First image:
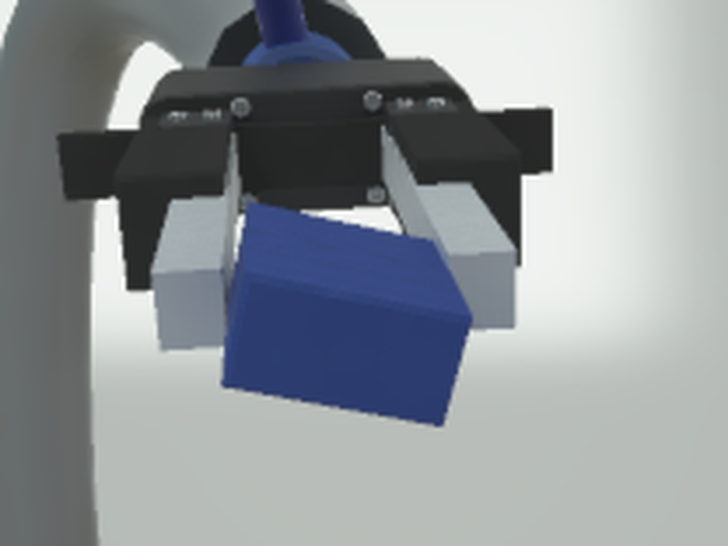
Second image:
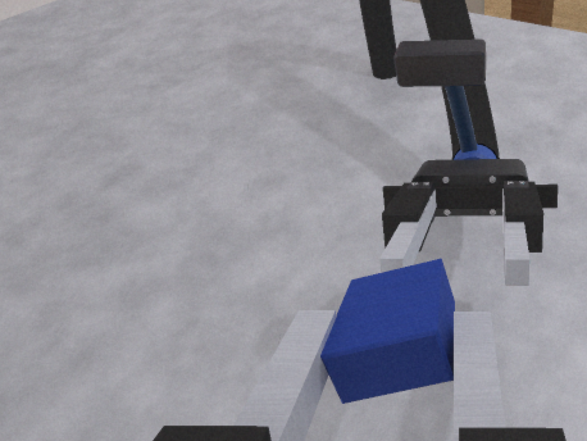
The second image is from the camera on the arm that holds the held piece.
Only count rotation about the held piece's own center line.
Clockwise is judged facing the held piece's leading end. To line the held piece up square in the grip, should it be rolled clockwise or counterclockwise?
Counterclockwise
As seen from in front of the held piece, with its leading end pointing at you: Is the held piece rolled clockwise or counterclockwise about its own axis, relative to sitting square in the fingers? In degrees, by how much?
Clockwise, 15°
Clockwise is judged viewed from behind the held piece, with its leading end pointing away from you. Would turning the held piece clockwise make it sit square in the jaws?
Yes
